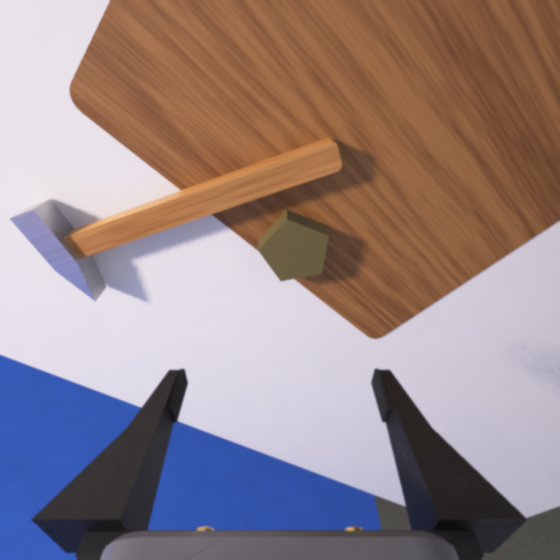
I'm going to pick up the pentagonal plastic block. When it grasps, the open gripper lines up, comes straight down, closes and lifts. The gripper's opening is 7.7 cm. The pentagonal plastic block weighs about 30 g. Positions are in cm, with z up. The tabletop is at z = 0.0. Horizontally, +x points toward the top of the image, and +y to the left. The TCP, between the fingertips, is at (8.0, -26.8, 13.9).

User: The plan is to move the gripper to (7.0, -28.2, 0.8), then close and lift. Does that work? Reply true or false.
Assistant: true

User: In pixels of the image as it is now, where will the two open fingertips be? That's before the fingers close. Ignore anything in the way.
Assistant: (247, 246) and (347, 246)
